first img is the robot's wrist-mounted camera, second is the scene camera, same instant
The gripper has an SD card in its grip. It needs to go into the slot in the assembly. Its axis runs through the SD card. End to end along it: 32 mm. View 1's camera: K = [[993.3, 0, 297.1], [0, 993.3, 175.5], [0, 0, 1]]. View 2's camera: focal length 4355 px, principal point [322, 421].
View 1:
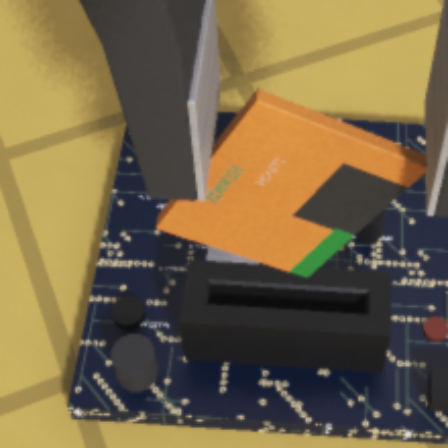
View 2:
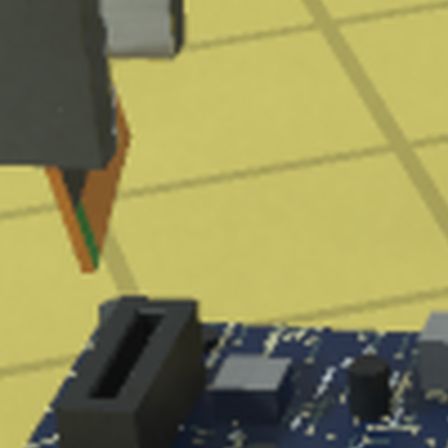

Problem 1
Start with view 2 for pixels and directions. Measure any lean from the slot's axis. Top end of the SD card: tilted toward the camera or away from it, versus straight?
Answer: Toward

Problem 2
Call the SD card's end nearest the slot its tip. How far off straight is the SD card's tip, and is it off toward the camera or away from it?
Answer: 26°, away from the camera

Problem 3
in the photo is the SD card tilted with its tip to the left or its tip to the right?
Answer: right

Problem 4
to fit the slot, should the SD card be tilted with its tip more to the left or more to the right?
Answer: left

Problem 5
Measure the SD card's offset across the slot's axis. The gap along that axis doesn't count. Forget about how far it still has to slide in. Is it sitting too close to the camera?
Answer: No

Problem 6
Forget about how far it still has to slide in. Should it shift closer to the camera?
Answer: Yes

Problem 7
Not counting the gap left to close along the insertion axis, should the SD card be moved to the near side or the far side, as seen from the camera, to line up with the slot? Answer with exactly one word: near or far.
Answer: near
